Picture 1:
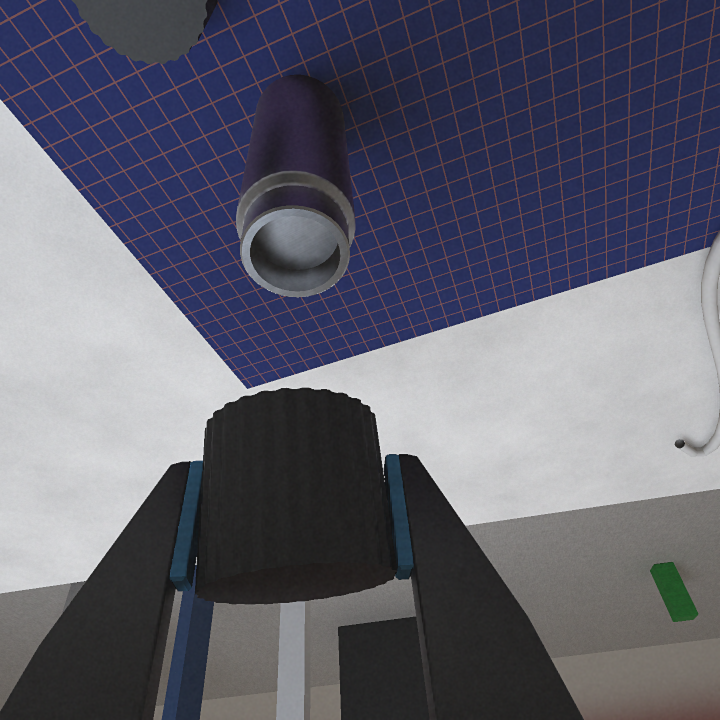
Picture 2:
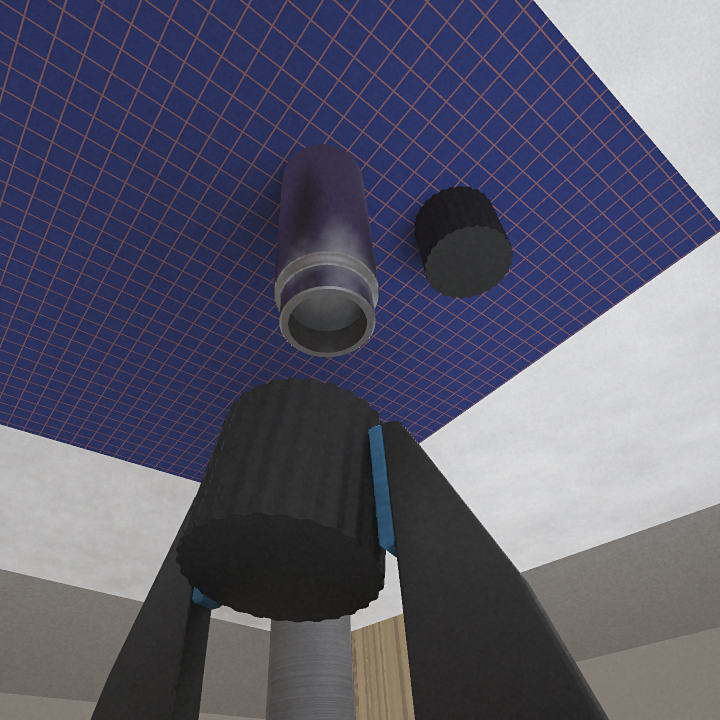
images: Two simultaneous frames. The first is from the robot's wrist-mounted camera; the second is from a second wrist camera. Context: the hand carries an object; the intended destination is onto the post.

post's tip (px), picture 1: [295, 256]
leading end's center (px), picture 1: [292, 430]
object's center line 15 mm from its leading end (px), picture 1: [296, 509]
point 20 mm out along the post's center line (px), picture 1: [293, 313]
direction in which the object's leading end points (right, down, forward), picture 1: [-0.11, -0.83, 0.54]
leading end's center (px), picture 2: [306, 439]
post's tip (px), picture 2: [327, 325]
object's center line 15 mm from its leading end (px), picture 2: [293, 505]
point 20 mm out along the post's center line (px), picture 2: [329, 382]
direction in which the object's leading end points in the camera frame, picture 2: [0.07, -0.63, 0.78]
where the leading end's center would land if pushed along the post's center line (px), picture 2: [307, 300]
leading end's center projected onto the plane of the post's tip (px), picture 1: [296, 290]

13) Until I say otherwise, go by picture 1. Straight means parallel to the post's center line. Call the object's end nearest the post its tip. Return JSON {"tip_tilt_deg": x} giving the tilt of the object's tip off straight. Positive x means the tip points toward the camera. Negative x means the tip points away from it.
{"tip_tilt_deg": 10}

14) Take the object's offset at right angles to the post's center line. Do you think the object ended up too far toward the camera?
No

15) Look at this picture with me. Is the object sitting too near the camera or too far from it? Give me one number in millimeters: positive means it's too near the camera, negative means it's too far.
-10 mm

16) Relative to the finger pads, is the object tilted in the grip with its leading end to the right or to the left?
left

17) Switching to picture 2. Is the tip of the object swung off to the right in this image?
Yes.
